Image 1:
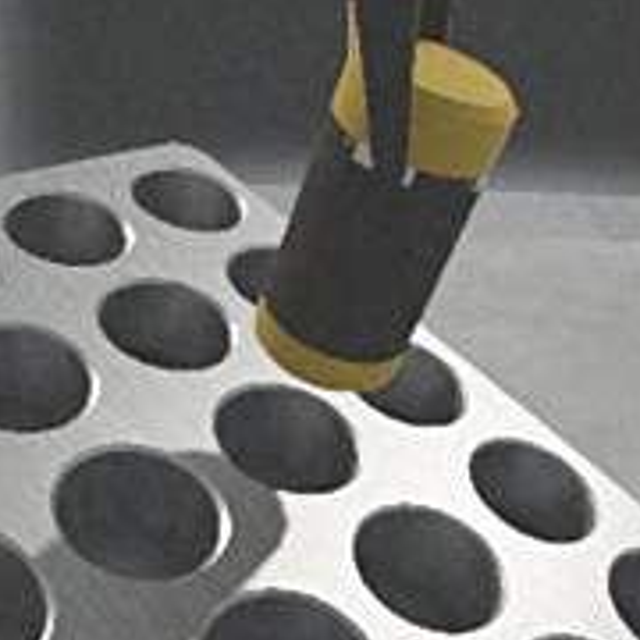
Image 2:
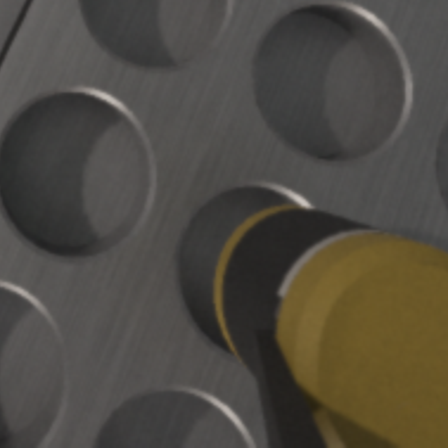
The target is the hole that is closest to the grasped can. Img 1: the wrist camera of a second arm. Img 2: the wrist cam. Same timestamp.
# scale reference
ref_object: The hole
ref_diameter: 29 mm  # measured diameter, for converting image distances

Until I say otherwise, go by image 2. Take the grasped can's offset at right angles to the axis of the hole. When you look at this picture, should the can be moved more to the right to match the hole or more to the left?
left
